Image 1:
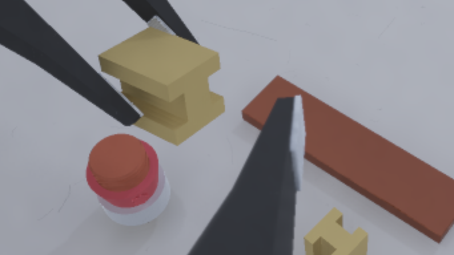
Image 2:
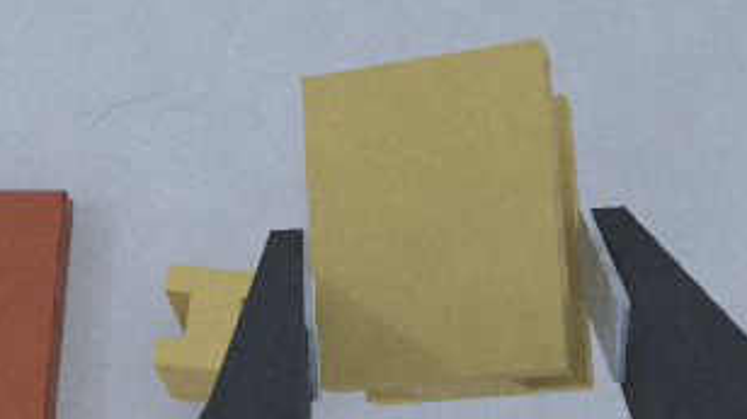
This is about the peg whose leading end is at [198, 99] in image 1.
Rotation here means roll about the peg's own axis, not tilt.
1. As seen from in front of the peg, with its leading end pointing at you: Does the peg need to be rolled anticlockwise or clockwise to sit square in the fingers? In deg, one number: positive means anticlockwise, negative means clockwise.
16
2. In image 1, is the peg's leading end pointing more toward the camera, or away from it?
Toward
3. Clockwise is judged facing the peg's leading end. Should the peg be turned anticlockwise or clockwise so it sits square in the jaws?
Anticlockwise
